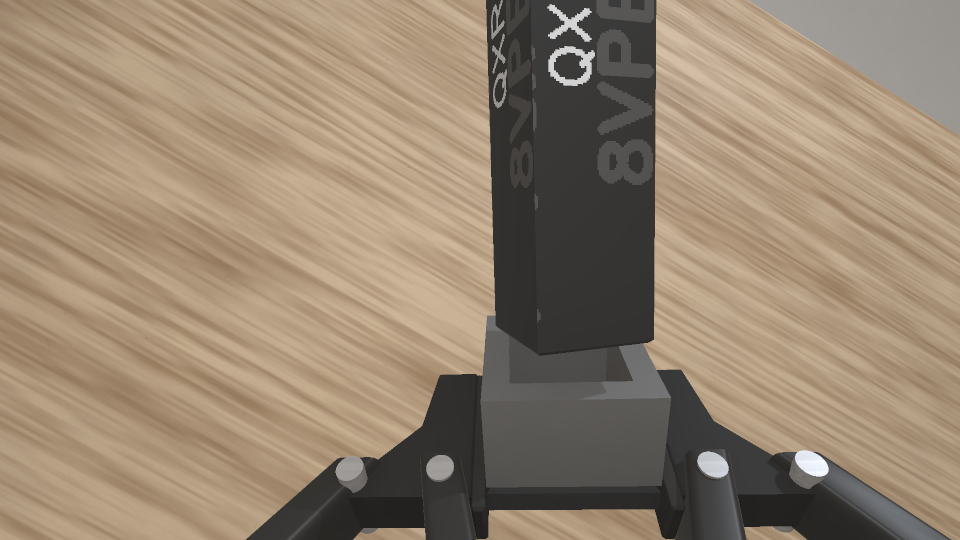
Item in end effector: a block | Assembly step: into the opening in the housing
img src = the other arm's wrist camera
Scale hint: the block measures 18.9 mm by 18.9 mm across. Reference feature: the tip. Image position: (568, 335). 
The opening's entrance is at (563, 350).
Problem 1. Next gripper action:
Tilt the block's tail end 15° towards the camera, pivoting on its tip. Turn it 20° clockwise, as seen from its tail end. Shift the block 0.7 mm left and 5.9 mm away from the camera. Then slide it straight in.

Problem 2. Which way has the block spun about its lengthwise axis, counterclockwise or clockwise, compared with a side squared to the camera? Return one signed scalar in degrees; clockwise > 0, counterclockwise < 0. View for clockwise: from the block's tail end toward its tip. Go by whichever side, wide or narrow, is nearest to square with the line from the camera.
-26

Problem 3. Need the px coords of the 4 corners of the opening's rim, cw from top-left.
(508, 325), (608, 322), (633, 381), (509, 383)

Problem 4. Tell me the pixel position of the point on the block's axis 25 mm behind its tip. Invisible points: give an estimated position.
(566, 180)

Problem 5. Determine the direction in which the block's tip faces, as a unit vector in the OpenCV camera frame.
[0.03, 0.99, 0.11]

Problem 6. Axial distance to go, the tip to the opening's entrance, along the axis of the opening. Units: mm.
6.4 mm

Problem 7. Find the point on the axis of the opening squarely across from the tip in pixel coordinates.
(564, 318)

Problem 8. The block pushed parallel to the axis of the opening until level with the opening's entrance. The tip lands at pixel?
(568, 368)

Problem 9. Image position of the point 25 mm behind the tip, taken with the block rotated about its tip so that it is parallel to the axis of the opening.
(570, 183)

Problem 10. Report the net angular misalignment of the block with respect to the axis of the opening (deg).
15
